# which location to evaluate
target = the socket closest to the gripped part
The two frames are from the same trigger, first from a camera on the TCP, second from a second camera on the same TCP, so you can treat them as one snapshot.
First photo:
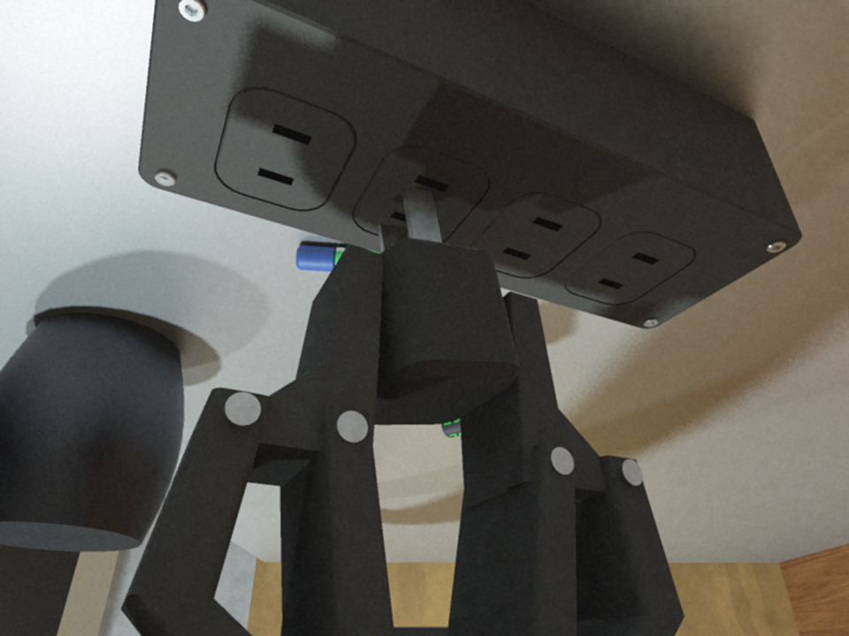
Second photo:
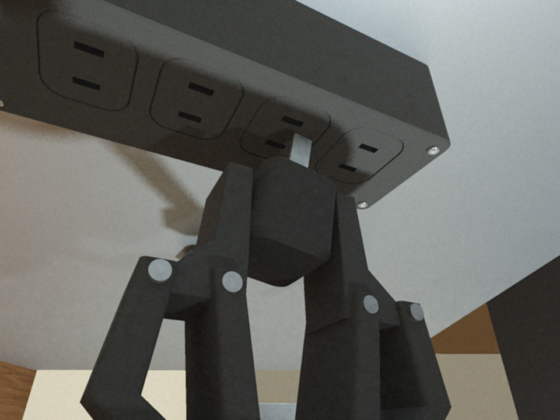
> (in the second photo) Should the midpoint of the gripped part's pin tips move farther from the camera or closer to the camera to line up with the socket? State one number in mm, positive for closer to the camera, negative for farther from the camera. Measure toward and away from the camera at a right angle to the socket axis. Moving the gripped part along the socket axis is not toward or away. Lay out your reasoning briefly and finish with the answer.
The second photo: tip at (293, 148), socket at (283, 133)
The first photo: tip at (403, 208), socket at (418, 201)
Let g be the gap along the axis, d the offset away from the second photo's camera, and s the offset to the right in the second photo
s ≈ 3.1 mm
In the second photo it looks 5.0 mm out along the axis: 0.75 g + 0.67 d - 0.01 s = 5.0
In the first photo it looks 1.5 mm out along the axis: 0.75 g - 0.67 d + 0.03 s = 1.5
Solving: g = 4.3 mm, d = 2.7 mm
=> 2.7
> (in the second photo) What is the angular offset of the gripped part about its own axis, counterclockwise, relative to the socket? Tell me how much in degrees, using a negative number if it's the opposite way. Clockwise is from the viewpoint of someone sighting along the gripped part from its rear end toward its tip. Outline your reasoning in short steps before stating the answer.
Across its tip, its midline runs from (285, 144) to (301, 152)
Matched to the socket, that would run from (285, 144) to (301, 152)
So it's rolled about 0°
=> 0
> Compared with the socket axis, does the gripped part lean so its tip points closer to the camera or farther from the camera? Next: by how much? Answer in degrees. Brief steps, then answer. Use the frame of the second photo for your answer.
If it were straight, the gripped part would be seen about 50° from end-on
It's seen about 46° from end-on
Its rear end leans 50 - 46 = 4° closer to the camera, so its tip points farther from the camera
=> 4° farther
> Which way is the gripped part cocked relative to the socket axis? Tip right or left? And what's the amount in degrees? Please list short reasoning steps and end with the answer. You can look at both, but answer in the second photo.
Tip at (293, 148)
30 mm back along its center line: (279, 222)
If it were straight, that would be at (295, 227)
The difference has a component of 15.4 px left
At about 3.41 px/mm, that's 15.4 / 3.41 = 4.5 mm
Its rear end leans asin(4.5 / 30) = 9° that way, so its tip points right
=> 9° right
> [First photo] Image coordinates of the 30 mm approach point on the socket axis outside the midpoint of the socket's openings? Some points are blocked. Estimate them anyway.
(418, 318)
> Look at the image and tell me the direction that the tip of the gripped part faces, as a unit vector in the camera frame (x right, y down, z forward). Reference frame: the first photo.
[-0.15, -0.89, 0.44]
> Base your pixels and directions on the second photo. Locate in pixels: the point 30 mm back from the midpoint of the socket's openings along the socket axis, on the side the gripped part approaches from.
(284, 210)
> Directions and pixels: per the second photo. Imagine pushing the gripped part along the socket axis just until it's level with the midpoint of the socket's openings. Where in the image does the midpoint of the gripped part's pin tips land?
(293, 138)
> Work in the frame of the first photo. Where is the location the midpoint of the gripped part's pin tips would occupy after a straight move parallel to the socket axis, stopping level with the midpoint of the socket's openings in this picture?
(403, 193)
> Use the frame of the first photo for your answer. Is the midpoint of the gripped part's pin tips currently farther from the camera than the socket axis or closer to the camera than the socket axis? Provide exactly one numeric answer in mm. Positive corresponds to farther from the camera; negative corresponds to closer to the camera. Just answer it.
-2.6
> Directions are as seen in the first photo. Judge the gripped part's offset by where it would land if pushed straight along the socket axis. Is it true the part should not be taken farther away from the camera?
No
